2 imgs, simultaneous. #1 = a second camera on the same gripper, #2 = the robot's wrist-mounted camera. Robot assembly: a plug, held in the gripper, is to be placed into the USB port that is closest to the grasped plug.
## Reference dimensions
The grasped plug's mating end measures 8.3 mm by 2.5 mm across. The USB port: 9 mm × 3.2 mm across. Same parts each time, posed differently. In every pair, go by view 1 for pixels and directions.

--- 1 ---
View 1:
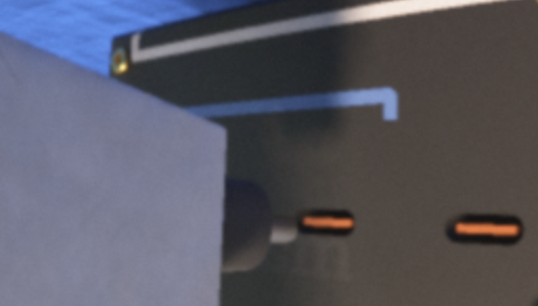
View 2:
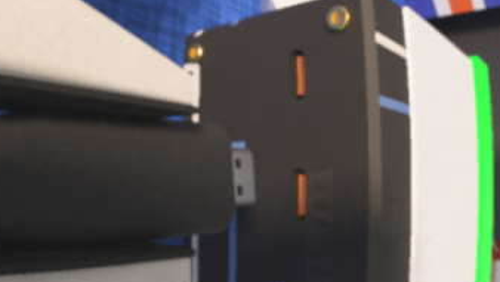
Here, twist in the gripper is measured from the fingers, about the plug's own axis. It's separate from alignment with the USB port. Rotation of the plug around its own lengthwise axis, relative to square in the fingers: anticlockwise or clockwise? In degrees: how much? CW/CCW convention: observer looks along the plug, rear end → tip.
5° anticlockwise
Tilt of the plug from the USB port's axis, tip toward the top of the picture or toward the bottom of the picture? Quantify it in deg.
1° down
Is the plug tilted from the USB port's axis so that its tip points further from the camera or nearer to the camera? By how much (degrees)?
1° nearer
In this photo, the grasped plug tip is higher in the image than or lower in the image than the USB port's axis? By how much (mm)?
1 mm lower
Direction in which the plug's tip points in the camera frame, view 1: [0.71, 0.11, 0.69]

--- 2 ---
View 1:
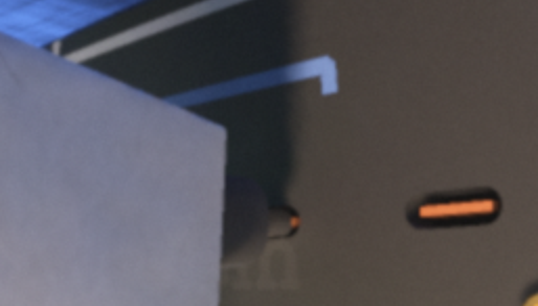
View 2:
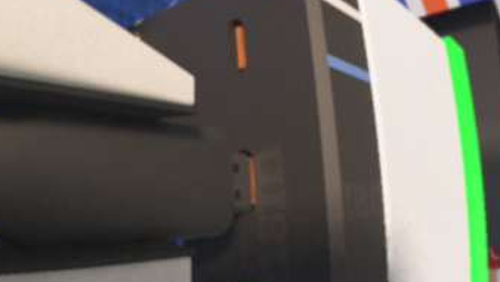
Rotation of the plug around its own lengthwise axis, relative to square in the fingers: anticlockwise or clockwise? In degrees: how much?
6° anticlockwise
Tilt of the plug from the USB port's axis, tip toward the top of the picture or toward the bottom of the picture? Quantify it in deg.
0°
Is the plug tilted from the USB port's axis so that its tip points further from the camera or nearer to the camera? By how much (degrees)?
0°
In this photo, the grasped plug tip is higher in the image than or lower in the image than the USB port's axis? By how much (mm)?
0 mm
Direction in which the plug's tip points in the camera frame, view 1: [0.69, 0.08, 0.72]

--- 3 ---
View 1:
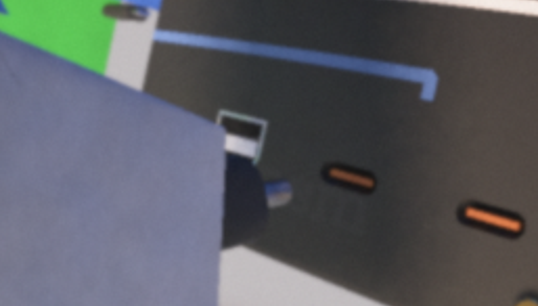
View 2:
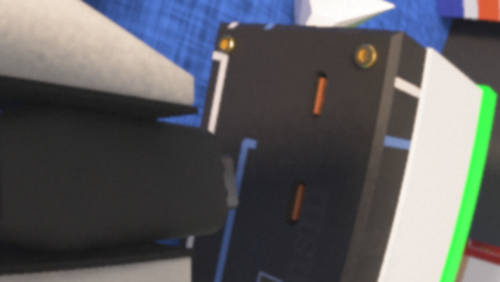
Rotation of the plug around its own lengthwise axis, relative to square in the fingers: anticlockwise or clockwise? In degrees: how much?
10° anticlockwise
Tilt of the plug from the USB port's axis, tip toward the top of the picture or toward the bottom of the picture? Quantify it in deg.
10° up
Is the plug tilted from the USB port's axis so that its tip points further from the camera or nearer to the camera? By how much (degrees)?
1° further
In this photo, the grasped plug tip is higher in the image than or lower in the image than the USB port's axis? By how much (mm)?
3 mm lower
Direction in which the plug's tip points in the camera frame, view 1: [0.69, -0.09, 0.71]

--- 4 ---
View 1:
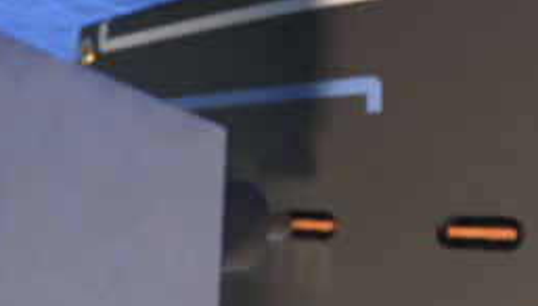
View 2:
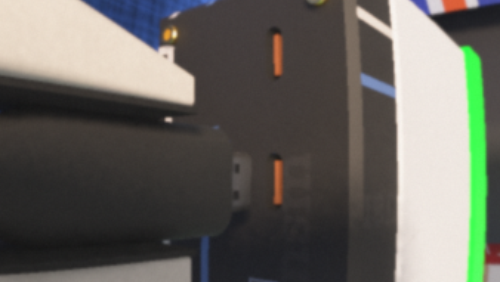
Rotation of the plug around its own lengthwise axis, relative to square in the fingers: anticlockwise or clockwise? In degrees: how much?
0°
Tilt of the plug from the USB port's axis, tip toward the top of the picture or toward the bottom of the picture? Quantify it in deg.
0°
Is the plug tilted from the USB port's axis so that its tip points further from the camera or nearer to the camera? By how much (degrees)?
0°
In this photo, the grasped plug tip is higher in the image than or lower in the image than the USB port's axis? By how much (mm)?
0 mm
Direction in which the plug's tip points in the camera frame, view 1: [0.70, 0.08, 0.71]
